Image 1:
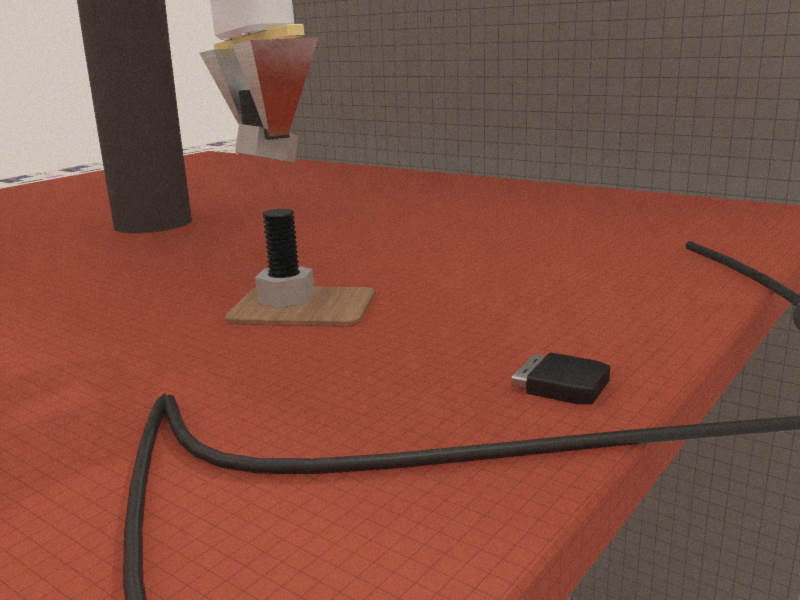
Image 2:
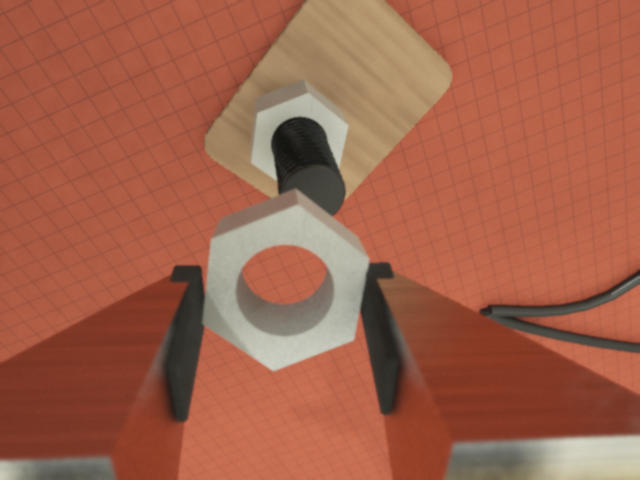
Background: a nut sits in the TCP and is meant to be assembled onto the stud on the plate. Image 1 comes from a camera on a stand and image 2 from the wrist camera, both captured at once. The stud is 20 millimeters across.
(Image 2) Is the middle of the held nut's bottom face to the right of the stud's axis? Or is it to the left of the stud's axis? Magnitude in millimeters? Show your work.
Leading end at (284, 264), stud at (313, 196)
Gap along the axis ≈ 31.8 mm
Pushed straight on, it lands at (276, 200)
Its miss has a component of 37.2 px left
Scale that way ≈ 3.46 px/mm
Offset = 37.2 / 3.46 = 10.8 mm
So: left, 10.8 mm

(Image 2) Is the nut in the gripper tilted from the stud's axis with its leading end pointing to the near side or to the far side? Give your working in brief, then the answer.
If it were straight, the nut would be seen about 35° from end-on
It's seen about 19° from end-on
Its back end leans 35 - 19 = 16° to the near side, so its leading end points to the far side
So: far side
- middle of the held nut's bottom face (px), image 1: (265, 157)
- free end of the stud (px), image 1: (278, 211)
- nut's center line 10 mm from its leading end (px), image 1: (267, 141)
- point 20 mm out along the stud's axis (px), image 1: (275, 179)
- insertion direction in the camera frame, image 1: [0.04, 0.94, 0.34]
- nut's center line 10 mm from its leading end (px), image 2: (284, 279)
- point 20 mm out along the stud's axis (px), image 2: (322, 232)
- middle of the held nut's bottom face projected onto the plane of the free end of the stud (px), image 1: (270, 209)

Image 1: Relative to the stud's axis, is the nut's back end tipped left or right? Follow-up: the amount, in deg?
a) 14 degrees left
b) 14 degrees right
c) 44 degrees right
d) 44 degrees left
b

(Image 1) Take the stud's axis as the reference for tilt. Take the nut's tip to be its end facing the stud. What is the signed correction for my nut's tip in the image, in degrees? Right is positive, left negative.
14°
